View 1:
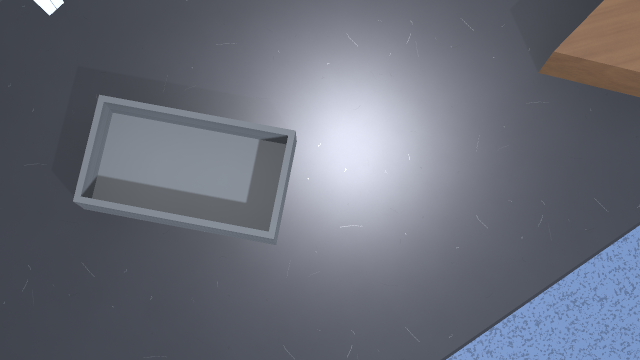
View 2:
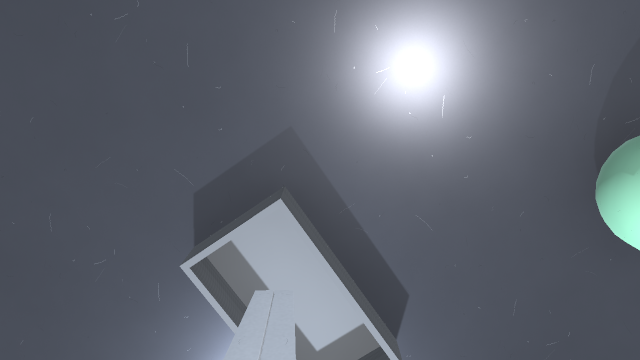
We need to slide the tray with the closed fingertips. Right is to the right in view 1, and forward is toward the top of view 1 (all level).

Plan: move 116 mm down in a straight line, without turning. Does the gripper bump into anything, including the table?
No.
